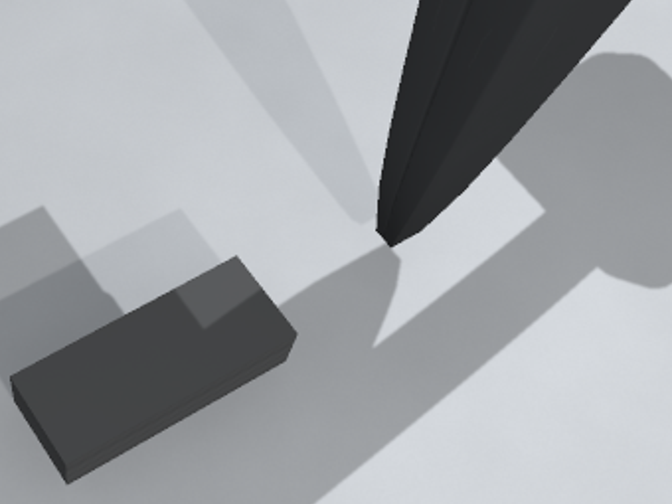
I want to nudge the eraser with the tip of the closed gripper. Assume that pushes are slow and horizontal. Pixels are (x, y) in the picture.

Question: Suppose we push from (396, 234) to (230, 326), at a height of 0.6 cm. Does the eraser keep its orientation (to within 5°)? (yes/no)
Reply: yes
